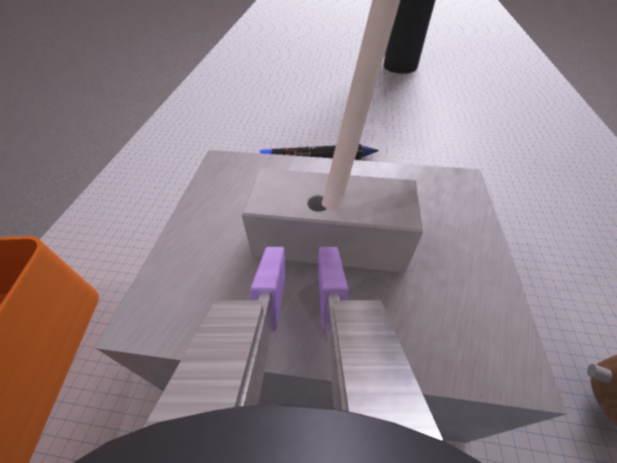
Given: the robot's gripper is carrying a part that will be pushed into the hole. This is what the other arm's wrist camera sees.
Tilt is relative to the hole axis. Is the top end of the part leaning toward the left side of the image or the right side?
Right side

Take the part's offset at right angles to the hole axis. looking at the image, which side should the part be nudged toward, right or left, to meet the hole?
left

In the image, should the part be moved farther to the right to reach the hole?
No

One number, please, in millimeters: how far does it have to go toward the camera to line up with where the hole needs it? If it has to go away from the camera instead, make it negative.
-7.9 mm

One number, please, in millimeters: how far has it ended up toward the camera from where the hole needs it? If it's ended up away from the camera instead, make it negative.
+7.9 mm

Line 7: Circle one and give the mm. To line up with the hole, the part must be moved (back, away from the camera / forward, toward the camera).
Back, away from the camera, 7.9 mm

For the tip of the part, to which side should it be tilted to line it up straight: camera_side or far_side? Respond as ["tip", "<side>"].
["tip", "far_side"]

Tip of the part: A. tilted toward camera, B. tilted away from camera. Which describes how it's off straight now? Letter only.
A

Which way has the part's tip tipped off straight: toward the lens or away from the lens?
Toward the lens, by 19°.
